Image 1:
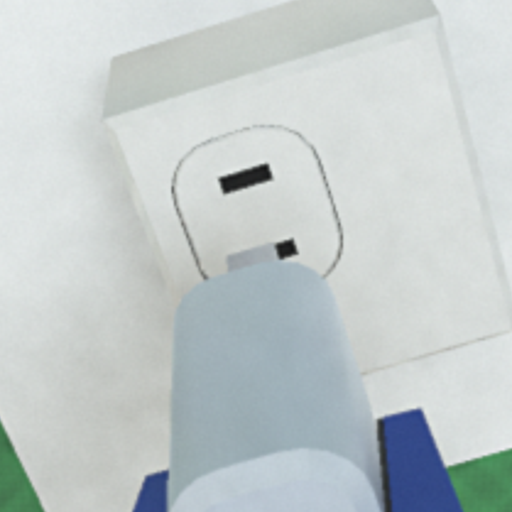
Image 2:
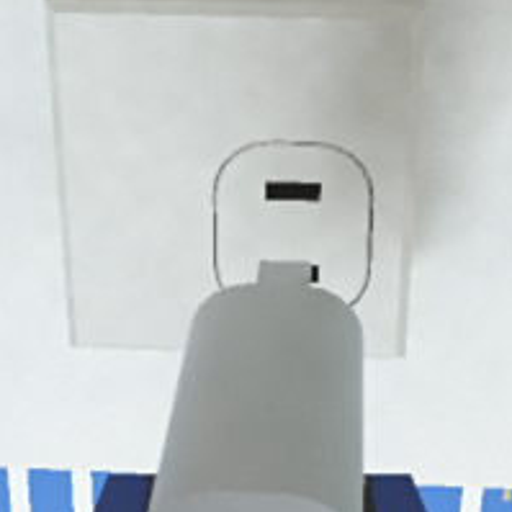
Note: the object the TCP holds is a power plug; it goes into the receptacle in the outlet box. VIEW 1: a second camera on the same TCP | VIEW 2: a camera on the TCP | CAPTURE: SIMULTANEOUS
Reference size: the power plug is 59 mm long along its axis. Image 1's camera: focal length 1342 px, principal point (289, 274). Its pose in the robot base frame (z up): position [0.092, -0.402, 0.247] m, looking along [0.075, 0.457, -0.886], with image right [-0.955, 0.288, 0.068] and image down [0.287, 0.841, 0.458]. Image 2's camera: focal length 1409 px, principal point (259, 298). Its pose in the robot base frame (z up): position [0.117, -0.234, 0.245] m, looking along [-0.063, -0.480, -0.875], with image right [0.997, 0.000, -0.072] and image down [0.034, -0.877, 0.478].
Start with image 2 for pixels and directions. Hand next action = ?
It's lined up and straight, so push it straight in.
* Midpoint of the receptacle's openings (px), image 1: (258, 216)
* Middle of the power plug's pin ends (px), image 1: (266, 293)
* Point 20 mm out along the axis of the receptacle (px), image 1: (266, 280)
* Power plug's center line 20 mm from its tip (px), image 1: (274, 373)
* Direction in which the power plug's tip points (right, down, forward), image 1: [-0.06, -0.46, 0.89]
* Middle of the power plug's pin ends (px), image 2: (285, 310)
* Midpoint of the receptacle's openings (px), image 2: (292, 233)
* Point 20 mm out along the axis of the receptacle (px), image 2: (284, 302)
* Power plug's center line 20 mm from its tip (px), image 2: (275, 397)
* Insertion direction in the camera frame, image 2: [0.07, -0.48, 0.88]
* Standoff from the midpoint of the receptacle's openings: 23 mm
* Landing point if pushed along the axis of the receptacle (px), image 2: (294, 230)
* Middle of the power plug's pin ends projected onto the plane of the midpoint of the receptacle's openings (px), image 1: (258, 219)
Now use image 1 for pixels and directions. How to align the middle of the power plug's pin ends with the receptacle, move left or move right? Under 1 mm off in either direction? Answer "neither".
neither
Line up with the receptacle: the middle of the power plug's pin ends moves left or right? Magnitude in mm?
0 mm
